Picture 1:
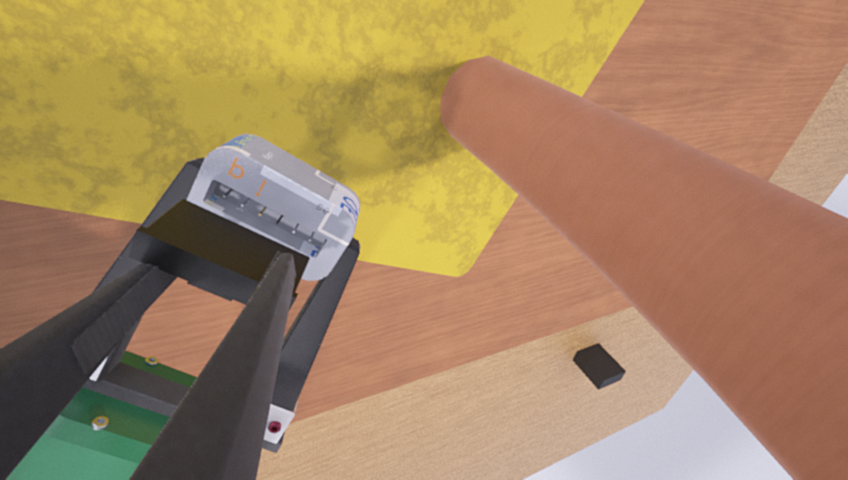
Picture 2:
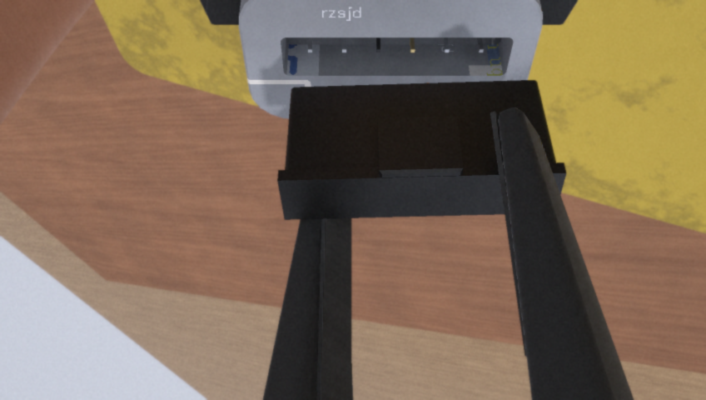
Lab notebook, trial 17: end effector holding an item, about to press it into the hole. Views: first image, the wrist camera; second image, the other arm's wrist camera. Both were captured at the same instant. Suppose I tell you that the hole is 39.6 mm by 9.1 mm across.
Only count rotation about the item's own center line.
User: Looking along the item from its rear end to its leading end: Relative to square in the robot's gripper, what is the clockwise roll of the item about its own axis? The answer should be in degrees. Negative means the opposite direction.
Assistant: 30.6
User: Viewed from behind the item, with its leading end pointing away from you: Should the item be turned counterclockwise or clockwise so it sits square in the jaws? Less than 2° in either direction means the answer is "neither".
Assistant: Counterclockwise
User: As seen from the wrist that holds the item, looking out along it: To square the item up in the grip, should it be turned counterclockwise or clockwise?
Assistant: Counterclockwise
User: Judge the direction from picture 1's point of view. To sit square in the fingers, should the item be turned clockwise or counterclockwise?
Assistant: Counterclockwise
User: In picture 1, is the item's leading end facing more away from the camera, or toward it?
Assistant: Away
